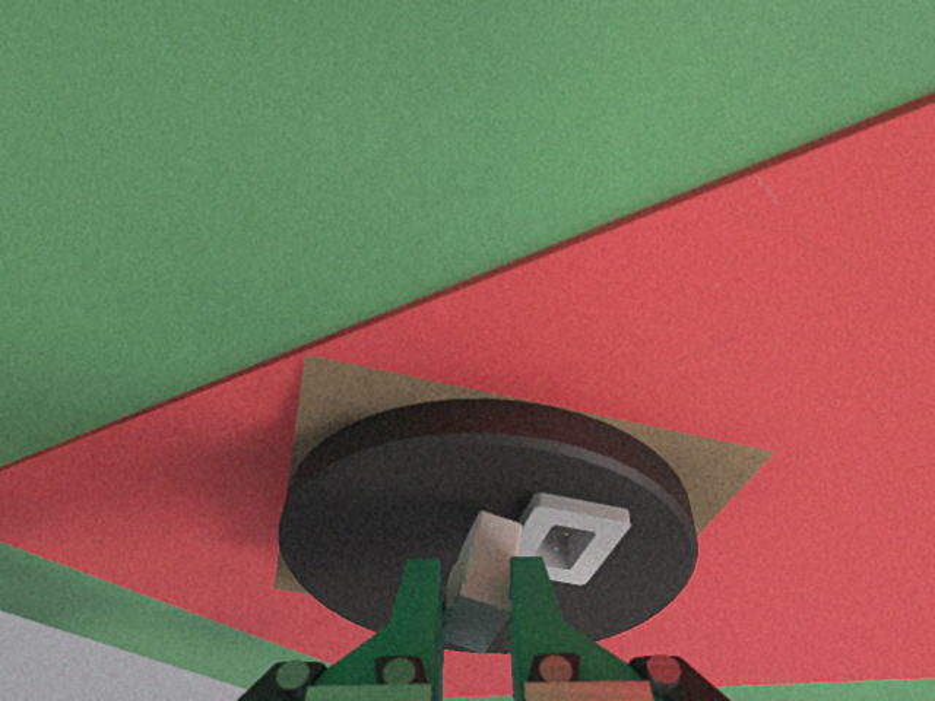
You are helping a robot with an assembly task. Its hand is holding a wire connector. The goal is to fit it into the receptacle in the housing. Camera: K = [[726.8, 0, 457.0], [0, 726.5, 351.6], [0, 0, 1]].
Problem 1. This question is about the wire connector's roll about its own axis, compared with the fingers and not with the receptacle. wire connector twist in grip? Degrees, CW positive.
+17°
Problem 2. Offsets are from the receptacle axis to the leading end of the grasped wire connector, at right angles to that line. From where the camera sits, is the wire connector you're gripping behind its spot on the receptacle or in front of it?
In front
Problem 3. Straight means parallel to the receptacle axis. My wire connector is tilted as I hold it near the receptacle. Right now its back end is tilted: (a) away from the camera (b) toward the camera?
b
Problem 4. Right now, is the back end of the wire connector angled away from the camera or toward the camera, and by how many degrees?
Toward the camera, 5 degrees
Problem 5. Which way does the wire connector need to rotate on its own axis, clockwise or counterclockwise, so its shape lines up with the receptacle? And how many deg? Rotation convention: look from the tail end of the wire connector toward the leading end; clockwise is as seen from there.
counterclockwise, 1°
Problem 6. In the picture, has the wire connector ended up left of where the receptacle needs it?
Yes
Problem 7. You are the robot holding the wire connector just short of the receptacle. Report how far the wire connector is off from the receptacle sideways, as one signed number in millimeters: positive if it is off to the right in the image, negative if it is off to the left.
-14 mm
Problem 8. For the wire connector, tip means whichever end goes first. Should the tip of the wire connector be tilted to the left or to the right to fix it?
The tip should be tilted to the left.
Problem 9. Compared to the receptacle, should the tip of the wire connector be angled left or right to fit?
Left.
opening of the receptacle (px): (561, 548)
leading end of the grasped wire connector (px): (490, 537)
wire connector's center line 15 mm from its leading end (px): (476, 607)
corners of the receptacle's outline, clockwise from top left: (553, 524), (597, 532), (570, 570), (528, 563)
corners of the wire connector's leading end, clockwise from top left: (480, 509), (523, 523), (500, 564), (460, 551)
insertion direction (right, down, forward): [0.06, -0.70, 0.71]
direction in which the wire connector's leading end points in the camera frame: [0.20, -0.63, 0.75]
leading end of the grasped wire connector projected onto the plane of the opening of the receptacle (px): (490, 528)
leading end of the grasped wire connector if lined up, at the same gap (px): (562, 557)
